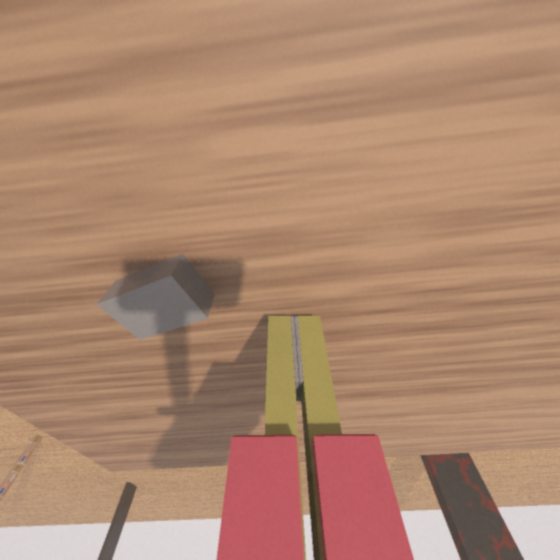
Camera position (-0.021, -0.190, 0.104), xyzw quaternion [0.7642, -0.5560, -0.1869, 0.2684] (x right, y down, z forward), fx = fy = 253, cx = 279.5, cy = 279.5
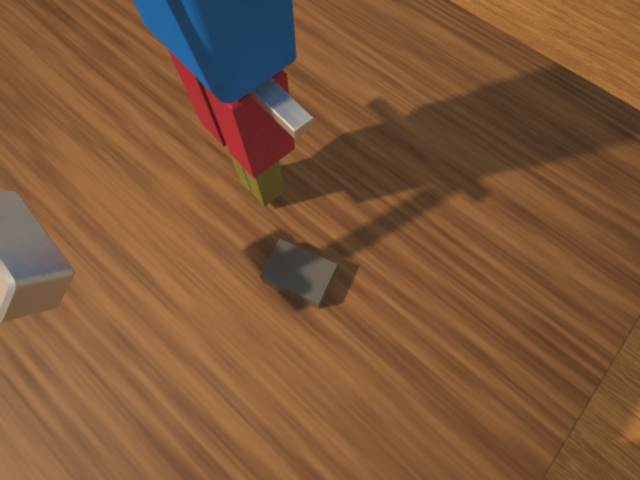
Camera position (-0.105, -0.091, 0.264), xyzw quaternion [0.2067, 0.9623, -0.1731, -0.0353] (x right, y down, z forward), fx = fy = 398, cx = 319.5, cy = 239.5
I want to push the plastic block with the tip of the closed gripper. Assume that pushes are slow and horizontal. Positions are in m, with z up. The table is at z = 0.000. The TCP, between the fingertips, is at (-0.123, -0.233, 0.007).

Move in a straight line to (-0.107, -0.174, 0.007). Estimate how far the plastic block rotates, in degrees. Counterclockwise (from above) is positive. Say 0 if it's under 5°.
28
